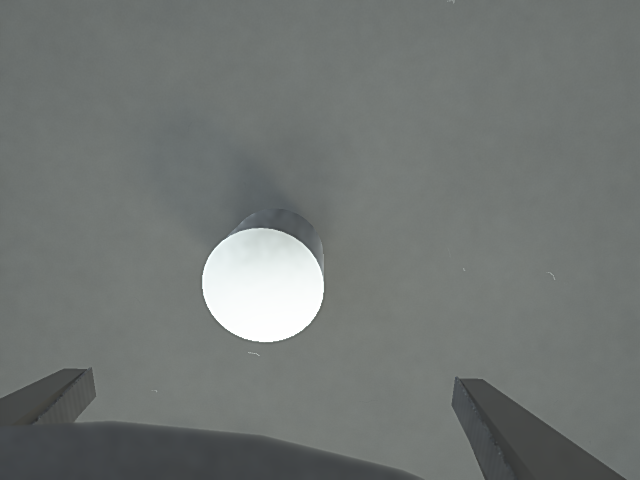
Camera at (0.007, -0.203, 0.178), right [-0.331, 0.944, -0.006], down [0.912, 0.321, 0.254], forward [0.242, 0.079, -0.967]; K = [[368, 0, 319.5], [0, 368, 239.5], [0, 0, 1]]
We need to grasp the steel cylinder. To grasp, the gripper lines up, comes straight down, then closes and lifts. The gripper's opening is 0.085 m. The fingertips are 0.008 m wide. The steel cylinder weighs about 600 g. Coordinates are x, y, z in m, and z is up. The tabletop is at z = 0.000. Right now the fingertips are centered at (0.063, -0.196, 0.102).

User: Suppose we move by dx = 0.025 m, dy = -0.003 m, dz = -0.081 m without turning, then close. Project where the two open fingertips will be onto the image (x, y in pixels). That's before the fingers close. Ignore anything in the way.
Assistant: (181, 313) and (364, 318)

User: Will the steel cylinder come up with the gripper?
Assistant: No.
